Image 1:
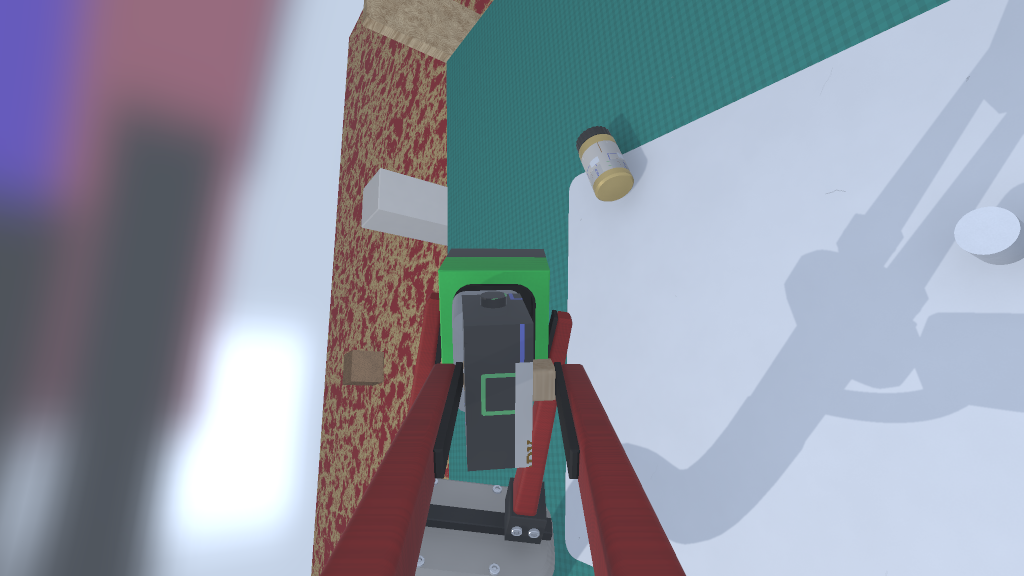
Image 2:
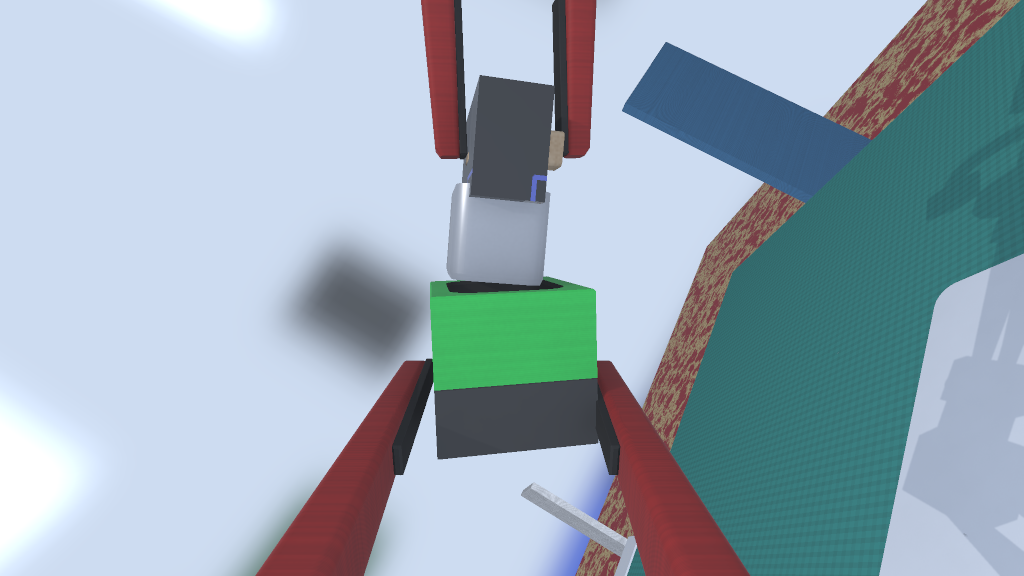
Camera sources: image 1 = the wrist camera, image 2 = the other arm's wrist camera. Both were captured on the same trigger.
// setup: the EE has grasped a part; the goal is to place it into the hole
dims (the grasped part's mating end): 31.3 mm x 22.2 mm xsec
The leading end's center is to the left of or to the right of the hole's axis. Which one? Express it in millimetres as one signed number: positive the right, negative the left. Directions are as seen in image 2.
-2.5
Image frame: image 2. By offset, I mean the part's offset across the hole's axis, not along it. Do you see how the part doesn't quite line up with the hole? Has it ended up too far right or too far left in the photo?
It's ended up too far left.
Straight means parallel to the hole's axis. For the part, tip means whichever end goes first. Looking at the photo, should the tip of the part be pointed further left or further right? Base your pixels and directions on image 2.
It should be pointed further right.
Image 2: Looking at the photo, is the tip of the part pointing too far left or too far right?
It's pointing too far left.
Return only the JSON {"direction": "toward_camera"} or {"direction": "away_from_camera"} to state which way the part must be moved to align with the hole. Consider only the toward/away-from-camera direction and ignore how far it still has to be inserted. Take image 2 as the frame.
{"direction": "toward_camera"}
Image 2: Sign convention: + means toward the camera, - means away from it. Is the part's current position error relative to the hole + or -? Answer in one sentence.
The error is -.
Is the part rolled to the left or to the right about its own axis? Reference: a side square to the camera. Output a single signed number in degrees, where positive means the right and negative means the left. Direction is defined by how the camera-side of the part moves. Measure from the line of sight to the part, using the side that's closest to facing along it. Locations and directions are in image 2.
7
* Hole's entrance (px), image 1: (494,336)
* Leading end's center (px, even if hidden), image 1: (487,334)
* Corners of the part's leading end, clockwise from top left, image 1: (453,292), (519,290), (518,374), (456,377)
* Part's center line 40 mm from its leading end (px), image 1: (497,392)
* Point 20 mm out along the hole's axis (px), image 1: (492,361)
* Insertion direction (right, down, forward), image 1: [0.00, -0.27, 0.96]
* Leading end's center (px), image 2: (490,279)
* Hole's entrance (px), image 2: (500,284)
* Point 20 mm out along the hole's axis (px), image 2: (497,206)
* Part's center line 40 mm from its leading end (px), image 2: (503,122)
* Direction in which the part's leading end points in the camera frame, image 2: [-0.08, 0.99, 0.06]
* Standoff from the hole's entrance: 1.5 mm
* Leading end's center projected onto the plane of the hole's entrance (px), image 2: (490,284)
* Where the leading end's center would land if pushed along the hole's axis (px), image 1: (487,333)
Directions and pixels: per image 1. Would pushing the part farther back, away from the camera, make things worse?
No
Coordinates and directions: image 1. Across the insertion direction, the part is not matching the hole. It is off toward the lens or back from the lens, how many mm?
Toward the lens, 0.8 mm.
